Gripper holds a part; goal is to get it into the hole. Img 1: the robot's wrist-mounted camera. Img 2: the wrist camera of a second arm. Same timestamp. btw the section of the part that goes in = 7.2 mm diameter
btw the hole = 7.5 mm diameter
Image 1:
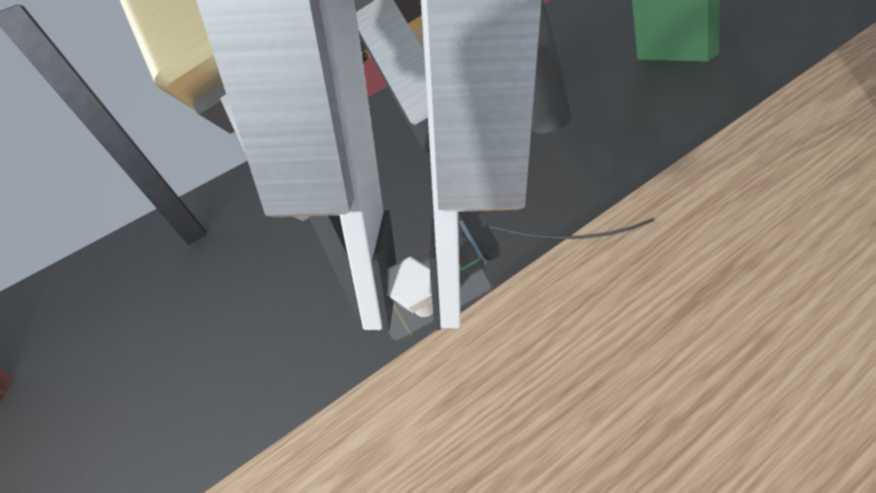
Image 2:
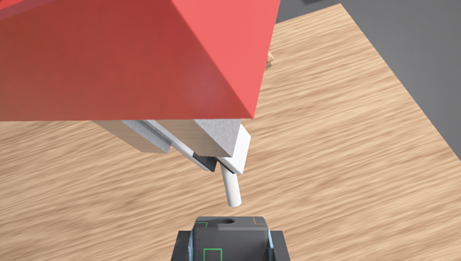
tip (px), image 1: (424, 304)
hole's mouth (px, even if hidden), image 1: (437, 292)
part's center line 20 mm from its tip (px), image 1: (417, 294)
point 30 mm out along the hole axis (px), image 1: (432, 317)
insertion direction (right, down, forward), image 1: [0.04, -0.11, 0.99]
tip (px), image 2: (234, 202)
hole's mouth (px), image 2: (227, 220)
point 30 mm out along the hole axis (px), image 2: (227, 164)
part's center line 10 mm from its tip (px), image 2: (231, 186)
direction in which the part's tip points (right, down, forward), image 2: [0.16, 0.93, 0.34]
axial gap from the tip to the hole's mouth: 9.7 mm
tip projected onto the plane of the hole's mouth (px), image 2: (234, 221)
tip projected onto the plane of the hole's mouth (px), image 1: (426, 297)

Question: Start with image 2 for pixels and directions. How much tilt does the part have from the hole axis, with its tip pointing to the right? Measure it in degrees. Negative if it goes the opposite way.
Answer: +9

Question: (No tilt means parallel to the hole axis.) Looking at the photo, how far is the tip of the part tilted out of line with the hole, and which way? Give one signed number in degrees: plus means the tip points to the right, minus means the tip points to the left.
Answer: 9°

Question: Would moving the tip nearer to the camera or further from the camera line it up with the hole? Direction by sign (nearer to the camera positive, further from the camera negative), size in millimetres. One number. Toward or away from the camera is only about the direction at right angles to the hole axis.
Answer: -0.3

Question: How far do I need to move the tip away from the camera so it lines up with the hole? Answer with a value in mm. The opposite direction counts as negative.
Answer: +0.3

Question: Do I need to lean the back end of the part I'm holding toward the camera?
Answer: No.

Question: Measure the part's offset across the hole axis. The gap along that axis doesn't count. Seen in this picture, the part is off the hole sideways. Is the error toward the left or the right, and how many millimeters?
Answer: Toward the right, 3.8 mm

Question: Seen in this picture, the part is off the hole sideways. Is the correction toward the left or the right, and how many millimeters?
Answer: Toward the left, 3.8 mm
